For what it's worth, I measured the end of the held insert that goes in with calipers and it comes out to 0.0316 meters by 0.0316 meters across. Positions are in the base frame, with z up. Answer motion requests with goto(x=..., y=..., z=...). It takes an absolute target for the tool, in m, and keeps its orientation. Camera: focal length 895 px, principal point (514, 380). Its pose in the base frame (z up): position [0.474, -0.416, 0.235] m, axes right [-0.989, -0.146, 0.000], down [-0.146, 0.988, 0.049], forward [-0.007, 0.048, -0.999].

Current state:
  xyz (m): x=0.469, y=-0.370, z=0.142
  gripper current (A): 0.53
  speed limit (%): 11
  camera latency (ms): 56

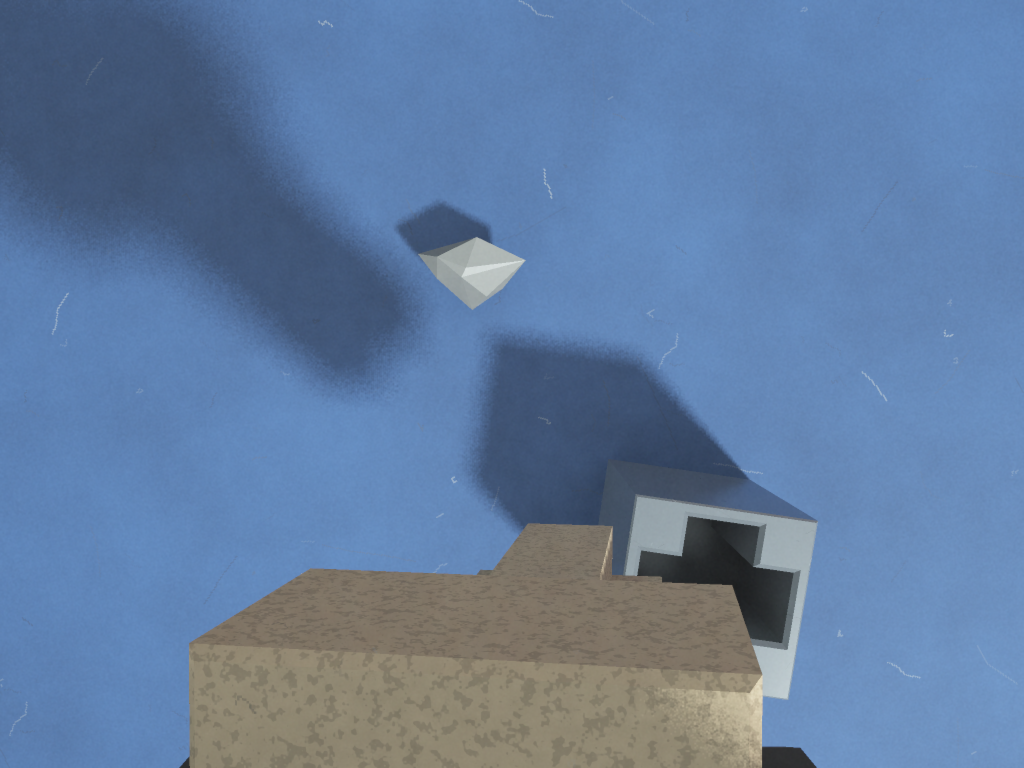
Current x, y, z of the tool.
x=0.469, y=-0.370, z=0.142
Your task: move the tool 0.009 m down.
goto(x=0.469, y=-0.370, z=0.133)
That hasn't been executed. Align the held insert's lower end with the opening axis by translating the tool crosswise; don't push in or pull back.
goto(x=0.437, y=-0.369, z=0.142)
